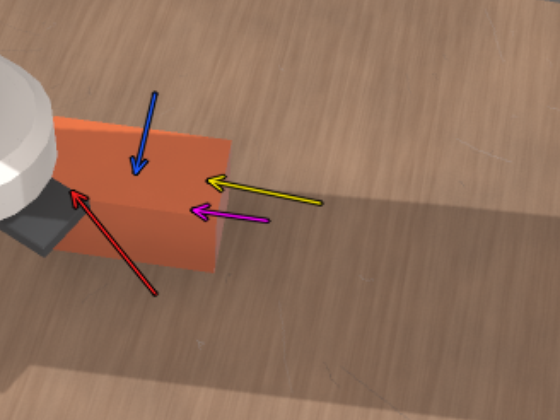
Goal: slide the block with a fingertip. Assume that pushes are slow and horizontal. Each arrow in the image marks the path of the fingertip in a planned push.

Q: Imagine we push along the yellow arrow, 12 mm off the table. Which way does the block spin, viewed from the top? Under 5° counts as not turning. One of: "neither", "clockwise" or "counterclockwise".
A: counterclockwise
